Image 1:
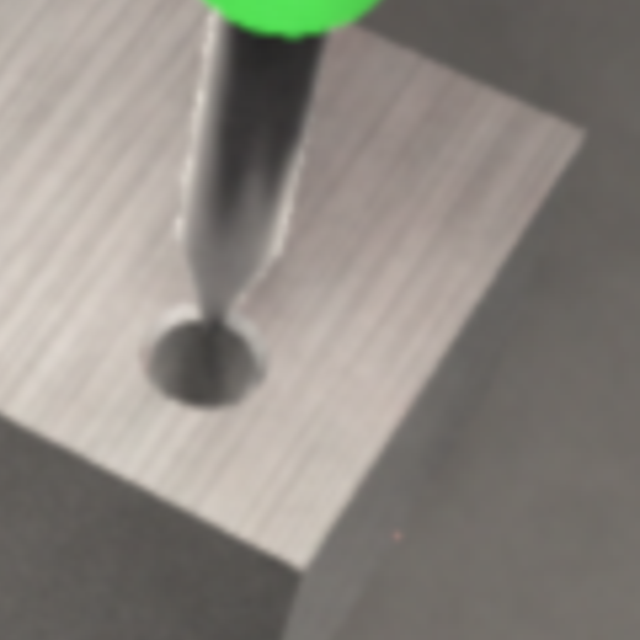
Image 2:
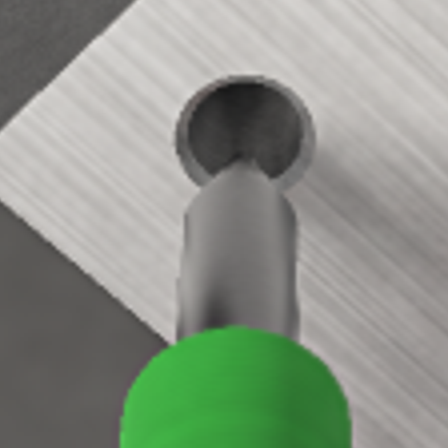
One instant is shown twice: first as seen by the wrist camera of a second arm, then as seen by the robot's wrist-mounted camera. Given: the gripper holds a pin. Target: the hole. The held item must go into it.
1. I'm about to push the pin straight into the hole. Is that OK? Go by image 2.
Yes. It's lined up and straight, so slide it straight in.
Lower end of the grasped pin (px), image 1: (210, 329)
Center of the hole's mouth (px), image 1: (204, 356)
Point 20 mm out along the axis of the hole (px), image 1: (248, 129)
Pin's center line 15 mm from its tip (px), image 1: (244, 158)
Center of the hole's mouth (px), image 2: (245, 139)
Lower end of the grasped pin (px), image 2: (241, 159)
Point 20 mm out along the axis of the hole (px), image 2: (242, 300)
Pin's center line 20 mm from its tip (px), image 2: (238, 328)
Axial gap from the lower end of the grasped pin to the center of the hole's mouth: 3 mm
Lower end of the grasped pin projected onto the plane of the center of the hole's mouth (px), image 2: (241, 138)
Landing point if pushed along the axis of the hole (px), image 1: (204, 359)
